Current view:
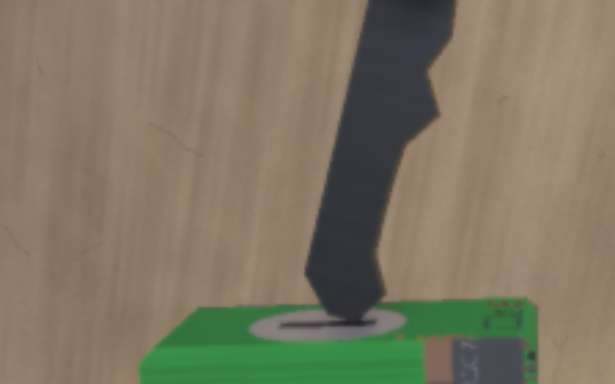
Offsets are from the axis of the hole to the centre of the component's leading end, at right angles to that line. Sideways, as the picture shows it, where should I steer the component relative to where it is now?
Further left
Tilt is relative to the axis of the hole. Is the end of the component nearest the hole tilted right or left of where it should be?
left
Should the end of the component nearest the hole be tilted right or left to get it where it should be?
right
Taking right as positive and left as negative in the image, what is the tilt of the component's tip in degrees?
-18°
